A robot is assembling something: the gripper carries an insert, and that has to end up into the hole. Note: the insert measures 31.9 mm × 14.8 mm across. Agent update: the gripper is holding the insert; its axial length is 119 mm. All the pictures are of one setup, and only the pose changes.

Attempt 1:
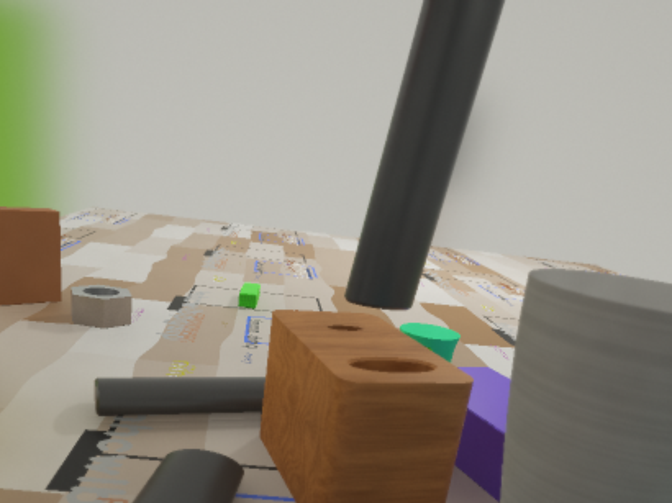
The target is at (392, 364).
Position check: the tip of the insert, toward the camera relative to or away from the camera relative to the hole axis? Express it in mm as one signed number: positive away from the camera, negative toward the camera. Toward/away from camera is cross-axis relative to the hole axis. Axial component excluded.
3
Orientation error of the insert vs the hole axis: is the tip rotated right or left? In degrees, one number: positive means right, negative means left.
-7
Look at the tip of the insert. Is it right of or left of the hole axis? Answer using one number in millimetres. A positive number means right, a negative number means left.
-8

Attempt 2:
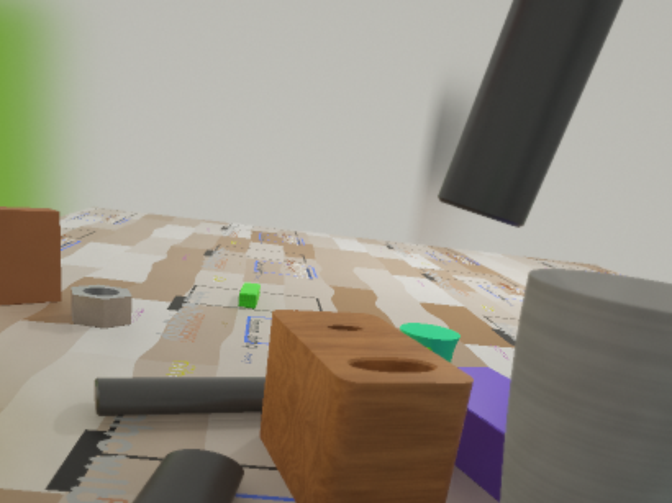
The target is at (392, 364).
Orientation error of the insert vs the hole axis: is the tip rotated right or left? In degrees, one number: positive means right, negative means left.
-11
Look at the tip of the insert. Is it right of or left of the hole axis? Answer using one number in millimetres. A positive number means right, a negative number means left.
19
